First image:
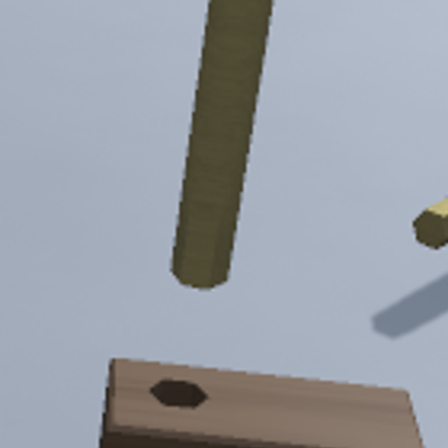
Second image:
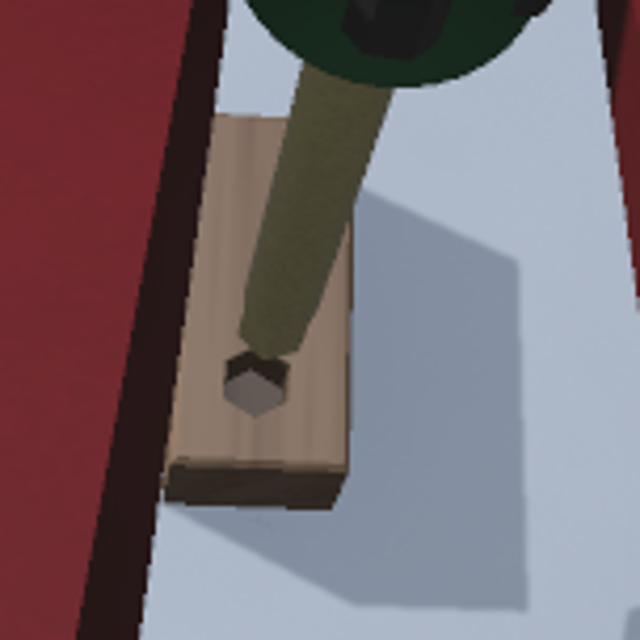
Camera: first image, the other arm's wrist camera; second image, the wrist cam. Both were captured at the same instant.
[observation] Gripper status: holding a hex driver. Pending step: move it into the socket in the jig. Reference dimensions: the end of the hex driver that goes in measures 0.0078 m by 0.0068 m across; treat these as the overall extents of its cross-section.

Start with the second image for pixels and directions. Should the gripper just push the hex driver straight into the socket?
No. Twist the hex driver 12.5° counterclockwise, as seen from its upper end. Then push it straight in.
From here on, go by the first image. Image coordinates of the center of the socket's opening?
(178, 393)
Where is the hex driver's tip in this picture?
(198, 278)
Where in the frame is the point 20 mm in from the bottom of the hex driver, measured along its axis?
(219, 139)
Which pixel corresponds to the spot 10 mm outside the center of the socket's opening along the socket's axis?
(188, 330)
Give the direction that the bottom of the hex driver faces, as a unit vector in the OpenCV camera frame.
[-0.08, 0.88, 0.46]
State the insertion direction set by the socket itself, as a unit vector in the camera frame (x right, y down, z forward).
[-0.08, 0.88, 0.46]
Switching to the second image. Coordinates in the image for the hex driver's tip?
(272, 327)
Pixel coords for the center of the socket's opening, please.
(256, 381)
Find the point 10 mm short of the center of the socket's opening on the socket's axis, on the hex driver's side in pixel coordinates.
(265, 353)
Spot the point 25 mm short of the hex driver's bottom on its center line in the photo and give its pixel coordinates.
(298, 242)
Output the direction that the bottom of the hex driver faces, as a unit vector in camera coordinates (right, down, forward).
[-0.16, 0.52, 0.84]
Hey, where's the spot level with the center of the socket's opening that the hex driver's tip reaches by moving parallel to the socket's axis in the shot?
(257, 378)
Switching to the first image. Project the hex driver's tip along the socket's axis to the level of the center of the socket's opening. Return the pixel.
(180, 394)
